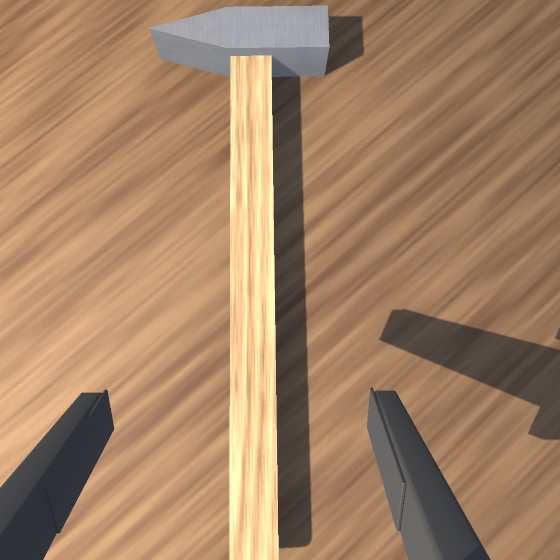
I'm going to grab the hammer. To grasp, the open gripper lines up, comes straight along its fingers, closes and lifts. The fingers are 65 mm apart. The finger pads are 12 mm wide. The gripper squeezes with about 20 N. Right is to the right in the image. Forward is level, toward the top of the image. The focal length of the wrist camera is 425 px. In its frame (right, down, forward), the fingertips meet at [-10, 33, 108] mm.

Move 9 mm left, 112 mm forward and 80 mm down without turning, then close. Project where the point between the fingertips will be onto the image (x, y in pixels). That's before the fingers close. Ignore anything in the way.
[239, 143]

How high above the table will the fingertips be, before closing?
24 mm

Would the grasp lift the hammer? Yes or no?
No
